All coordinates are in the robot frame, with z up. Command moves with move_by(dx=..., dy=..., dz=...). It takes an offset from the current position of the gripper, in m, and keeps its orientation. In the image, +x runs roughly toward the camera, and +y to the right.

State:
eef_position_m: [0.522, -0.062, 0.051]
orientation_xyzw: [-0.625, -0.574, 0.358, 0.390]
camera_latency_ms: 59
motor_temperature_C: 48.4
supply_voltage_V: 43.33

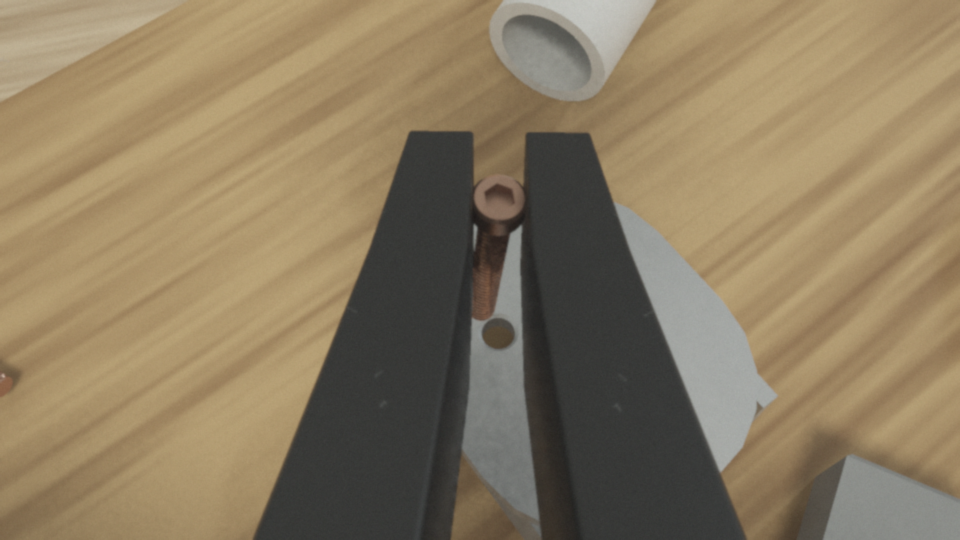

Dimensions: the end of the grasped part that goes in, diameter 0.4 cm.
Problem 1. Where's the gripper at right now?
[0.522, -0.062, 0.051]
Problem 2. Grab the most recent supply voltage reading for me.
43.33 V
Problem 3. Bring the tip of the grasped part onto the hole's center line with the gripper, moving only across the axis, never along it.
move_by(dx=0.000, dy=0.003, dz=0.000)
